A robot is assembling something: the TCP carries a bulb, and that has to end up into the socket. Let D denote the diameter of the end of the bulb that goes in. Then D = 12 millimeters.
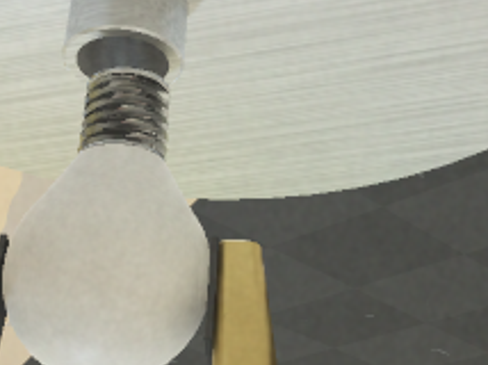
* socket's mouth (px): (122, 63)
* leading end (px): (129, 87)
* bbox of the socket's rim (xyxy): [76, 36, 169, 88]
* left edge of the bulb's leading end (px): (88, 83)
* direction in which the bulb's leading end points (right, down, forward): [0.01, -0.82, 0.57]
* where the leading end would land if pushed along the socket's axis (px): (132, 63)
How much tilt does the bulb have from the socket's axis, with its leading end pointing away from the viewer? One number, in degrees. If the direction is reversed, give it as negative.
-2
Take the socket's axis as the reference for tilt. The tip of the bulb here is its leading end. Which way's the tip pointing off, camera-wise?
Toward the camera.
